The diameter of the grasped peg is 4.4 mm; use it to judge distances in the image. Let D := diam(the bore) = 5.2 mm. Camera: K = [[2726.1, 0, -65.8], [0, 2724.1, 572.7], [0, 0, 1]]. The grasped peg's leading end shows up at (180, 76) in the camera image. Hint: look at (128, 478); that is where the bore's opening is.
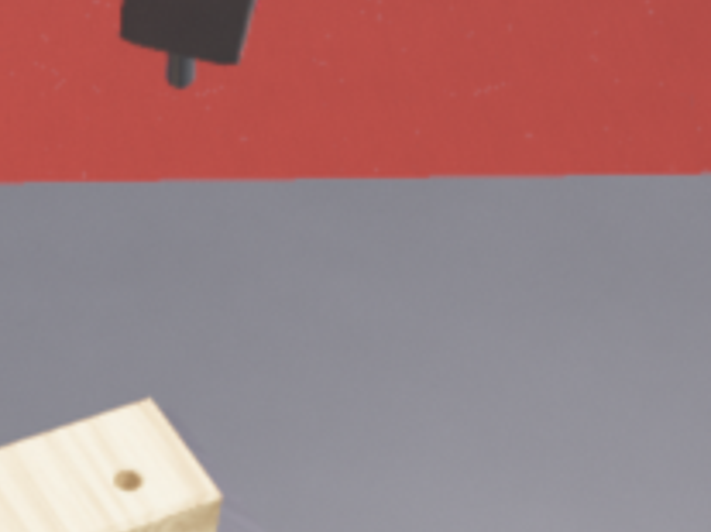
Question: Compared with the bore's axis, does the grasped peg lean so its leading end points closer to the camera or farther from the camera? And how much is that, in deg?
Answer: Hard to tell from this view: somewhere between 1° farther and 39° farther. I'd look again from closer, or from another side.
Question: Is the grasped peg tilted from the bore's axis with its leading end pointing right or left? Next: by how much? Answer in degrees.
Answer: Can't tell exactly from this view: probably between 20° left and 9° right. A closer look or another angle would help.
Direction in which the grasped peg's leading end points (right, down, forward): [0.06, 0.38, 0.92]
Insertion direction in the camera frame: [-0.04, 0.65, 0.76]
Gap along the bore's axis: 88.0 mm
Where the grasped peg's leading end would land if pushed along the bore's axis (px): (127, 477)
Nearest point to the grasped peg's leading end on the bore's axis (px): (181, 77)
